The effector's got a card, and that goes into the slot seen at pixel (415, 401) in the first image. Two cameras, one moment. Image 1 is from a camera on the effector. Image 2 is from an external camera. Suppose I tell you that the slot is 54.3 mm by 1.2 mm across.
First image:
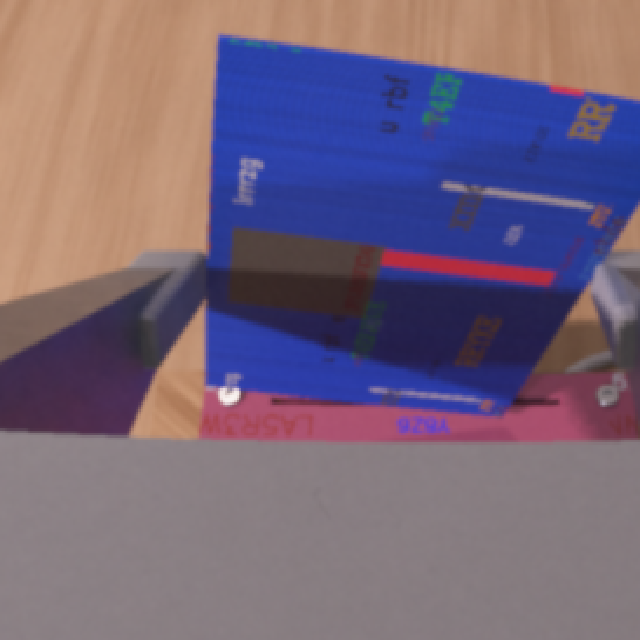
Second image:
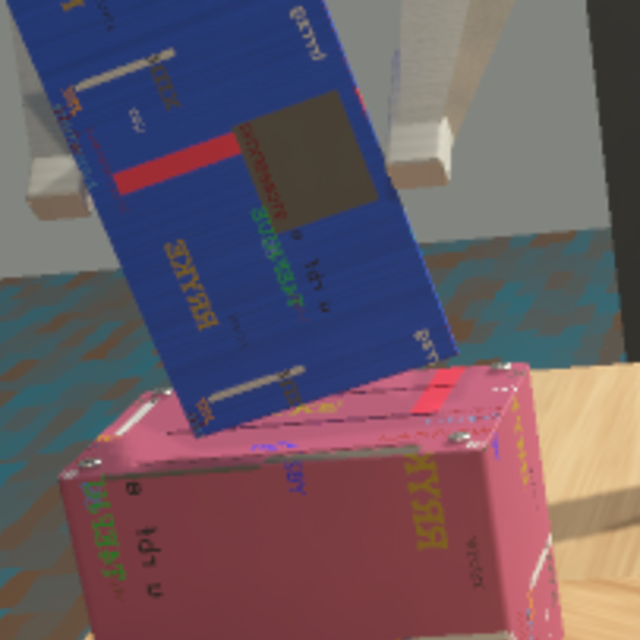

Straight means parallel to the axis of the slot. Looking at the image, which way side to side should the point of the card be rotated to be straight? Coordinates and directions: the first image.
Right
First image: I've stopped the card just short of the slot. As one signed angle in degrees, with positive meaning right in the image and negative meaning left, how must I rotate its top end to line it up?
-13°
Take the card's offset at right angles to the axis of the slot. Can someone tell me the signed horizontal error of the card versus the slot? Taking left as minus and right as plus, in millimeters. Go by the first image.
-11 mm
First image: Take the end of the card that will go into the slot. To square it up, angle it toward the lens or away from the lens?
Toward the lens
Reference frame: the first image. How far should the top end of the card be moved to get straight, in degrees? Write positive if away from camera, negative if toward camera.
+3°
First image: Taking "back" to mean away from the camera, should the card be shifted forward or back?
back
